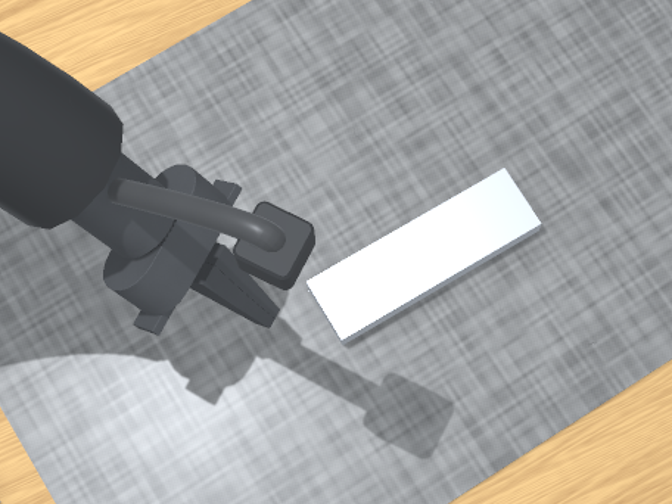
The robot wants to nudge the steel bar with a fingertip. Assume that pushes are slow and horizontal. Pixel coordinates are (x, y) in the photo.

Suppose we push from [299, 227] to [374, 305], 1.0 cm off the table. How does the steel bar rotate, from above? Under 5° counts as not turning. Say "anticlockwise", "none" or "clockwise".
anticlockwise
